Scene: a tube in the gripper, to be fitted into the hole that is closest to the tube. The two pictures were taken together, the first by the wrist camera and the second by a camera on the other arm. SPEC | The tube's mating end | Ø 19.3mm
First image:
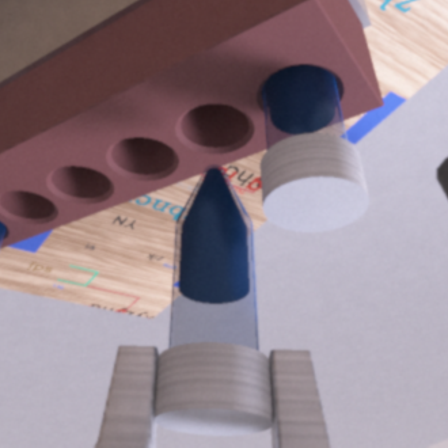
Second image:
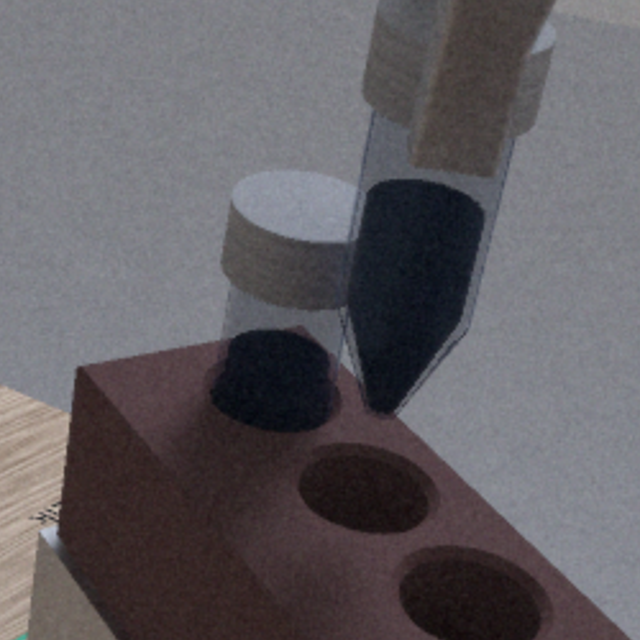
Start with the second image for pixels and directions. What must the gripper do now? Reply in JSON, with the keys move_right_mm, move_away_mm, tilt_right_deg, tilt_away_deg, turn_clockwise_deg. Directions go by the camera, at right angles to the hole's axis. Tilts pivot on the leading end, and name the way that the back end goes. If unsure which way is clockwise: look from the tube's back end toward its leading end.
{"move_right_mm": 0.1, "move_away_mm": 0.1, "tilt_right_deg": 0, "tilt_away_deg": 0, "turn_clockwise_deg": 0}
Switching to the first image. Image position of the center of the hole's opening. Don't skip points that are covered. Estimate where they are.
(214, 130)
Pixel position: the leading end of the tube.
(214, 169)
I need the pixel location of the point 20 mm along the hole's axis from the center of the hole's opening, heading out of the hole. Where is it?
(214, 188)
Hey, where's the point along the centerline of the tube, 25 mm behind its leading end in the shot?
(214, 254)
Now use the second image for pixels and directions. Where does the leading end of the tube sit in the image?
(380, 410)
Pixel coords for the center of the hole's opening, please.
(364, 486)
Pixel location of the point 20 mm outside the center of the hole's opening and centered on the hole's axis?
(389, 375)
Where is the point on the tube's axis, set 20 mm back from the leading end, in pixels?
(406, 293)
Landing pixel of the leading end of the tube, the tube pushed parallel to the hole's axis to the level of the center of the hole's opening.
(363, 487)
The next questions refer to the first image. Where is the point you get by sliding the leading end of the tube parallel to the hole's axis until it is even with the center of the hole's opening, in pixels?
(214, 130)
